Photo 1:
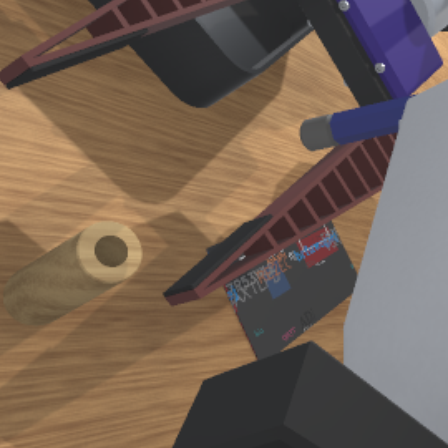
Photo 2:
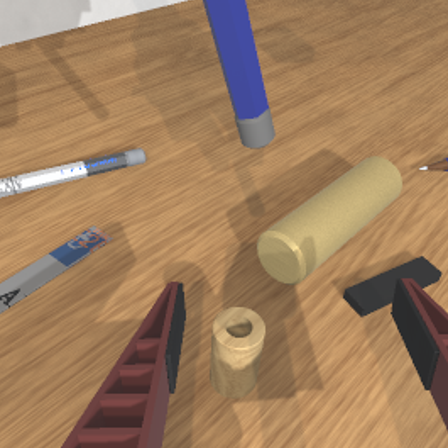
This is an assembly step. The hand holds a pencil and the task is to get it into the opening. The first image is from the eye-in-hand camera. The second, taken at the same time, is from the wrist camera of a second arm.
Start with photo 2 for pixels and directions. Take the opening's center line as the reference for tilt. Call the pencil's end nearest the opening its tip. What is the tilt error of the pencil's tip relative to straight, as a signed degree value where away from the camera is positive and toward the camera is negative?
+6°

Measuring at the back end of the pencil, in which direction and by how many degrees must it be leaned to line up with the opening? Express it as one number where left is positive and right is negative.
-17°
